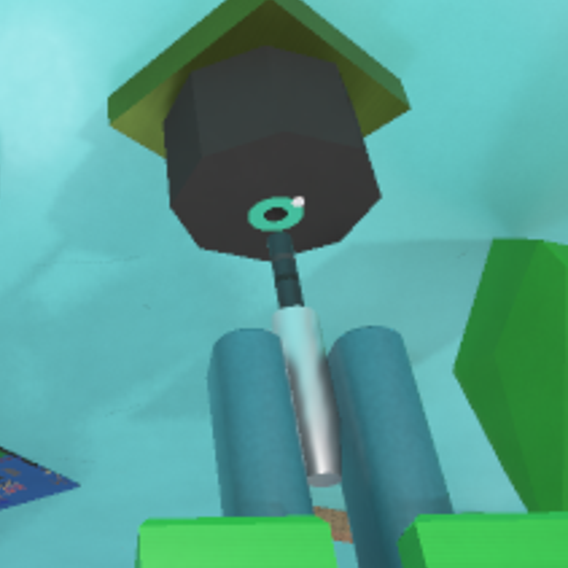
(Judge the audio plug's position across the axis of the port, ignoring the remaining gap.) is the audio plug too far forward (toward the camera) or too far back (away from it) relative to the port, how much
too far forward, 11.4 mm
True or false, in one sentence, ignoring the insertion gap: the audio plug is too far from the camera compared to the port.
False, it is not too far from the camera.
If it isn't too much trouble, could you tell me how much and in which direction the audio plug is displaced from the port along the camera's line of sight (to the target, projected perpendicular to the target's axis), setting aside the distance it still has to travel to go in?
11.4 mm toward the camera
